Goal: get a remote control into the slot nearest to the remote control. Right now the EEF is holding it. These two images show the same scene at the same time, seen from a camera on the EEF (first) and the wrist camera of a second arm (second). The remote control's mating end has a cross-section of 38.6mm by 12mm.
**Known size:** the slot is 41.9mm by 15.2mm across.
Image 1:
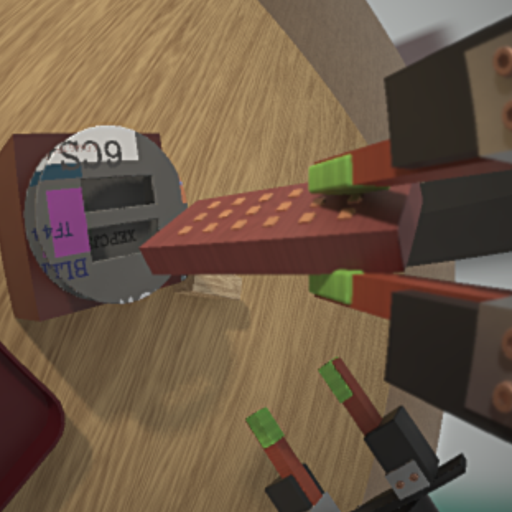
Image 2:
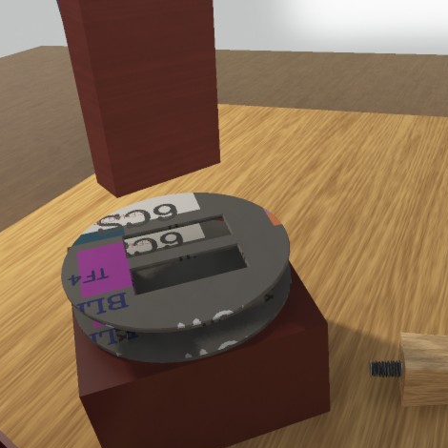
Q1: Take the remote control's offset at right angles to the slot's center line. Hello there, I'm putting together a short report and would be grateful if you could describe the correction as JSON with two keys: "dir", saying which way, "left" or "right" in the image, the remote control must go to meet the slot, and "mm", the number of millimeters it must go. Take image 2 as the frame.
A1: {"dir": "right", "mm": 3}

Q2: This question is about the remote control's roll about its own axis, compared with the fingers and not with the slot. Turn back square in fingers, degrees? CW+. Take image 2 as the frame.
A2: +30°

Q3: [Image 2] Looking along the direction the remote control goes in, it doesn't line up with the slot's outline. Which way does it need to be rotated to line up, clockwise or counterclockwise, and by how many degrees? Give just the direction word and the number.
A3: clockwise 23

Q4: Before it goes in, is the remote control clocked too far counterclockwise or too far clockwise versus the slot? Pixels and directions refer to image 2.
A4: counterclockwise

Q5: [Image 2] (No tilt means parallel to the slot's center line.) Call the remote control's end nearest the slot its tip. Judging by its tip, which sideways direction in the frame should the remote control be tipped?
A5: Right
